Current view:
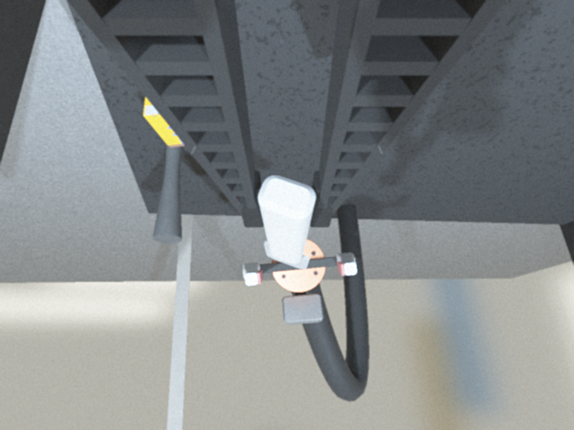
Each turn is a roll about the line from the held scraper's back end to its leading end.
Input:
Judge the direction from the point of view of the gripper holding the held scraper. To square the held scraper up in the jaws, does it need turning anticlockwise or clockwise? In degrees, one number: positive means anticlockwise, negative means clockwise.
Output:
20
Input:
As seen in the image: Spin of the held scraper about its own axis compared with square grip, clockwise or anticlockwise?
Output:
clockwise
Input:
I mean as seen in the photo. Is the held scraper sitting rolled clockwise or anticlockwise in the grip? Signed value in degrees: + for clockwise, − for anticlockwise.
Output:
20
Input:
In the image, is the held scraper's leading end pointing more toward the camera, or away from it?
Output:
away
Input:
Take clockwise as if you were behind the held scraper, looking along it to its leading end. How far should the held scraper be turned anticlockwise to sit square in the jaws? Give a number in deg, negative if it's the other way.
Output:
20
